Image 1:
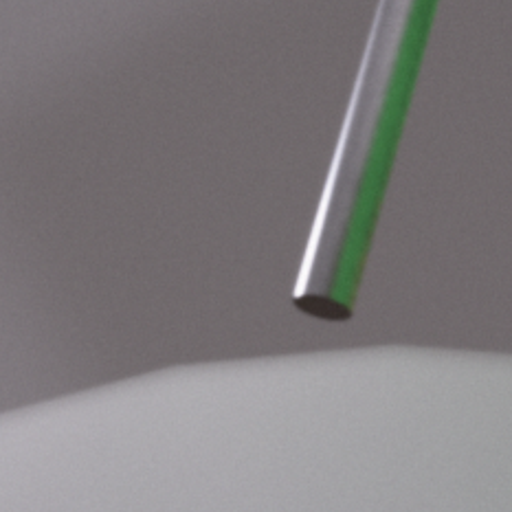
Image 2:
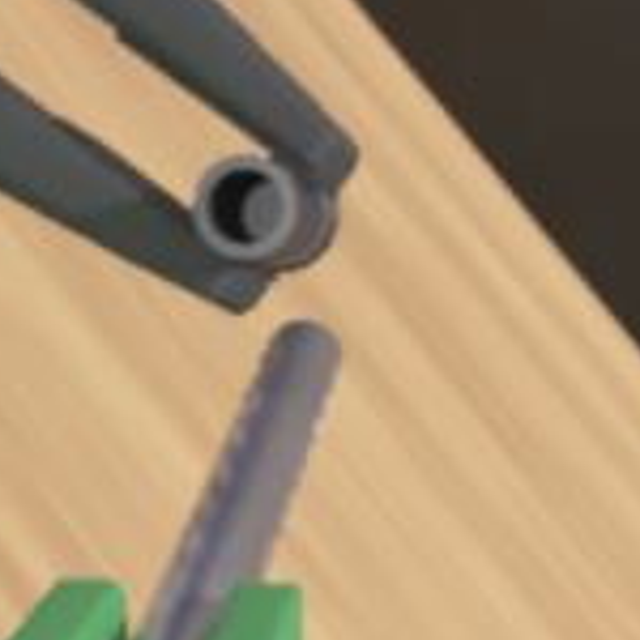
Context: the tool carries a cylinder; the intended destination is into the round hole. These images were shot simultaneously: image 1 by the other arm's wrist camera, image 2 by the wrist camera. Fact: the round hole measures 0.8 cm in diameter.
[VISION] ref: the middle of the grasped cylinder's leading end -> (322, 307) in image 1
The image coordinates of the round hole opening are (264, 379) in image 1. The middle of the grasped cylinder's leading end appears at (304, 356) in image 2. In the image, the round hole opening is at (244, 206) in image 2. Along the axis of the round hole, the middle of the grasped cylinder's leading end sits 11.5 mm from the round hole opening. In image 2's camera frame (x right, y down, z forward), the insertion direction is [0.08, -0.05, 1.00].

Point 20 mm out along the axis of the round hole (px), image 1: (264, 205)
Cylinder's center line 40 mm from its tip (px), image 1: (398, 40)
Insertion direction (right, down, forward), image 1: [-0.01, 0.99, -0.12]
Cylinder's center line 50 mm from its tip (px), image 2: (216, 573)
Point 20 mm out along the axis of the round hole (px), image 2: (220, 200)
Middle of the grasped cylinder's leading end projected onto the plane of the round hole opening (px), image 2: (314, 352)
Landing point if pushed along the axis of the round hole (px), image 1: (322, 397)
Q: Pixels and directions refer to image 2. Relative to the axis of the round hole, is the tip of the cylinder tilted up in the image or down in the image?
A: Up
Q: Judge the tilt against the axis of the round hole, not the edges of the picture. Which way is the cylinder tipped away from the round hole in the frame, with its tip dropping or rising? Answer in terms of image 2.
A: rising
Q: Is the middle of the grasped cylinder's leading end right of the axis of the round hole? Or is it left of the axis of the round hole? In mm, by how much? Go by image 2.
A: Right, 7 mm
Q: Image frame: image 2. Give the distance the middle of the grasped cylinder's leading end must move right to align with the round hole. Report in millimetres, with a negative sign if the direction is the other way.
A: -7
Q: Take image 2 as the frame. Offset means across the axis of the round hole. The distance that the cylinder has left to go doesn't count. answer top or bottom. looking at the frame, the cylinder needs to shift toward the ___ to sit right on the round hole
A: top
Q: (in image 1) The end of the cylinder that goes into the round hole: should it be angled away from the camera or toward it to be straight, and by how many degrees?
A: Away from the camera, 9°
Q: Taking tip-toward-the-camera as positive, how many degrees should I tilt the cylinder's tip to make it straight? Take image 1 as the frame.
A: -9 degrees
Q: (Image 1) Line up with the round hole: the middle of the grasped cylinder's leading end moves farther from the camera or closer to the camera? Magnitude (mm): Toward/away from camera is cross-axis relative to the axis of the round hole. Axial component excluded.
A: Closer, 15 mm
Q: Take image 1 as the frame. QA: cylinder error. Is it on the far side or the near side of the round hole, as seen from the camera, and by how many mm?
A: Far side, 15 mm
